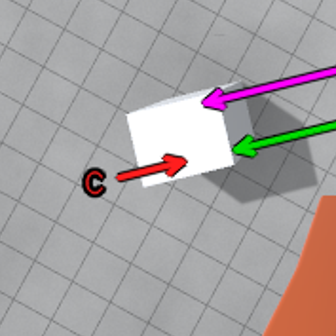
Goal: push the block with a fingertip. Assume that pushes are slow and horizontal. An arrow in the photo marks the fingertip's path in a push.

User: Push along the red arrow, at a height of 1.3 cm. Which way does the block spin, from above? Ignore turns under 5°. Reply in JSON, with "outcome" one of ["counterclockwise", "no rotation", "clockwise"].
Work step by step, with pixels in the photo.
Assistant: The push goes from (119, 177) to (182, 161).
In the photo, it goes mostly right.
The center of mass is at (196, 129).
The push's line passes below the center of mass.
Pushing right, below the center of mass, turns it counterclockwise.
Answer: {"outcome": "counterclockwise"}
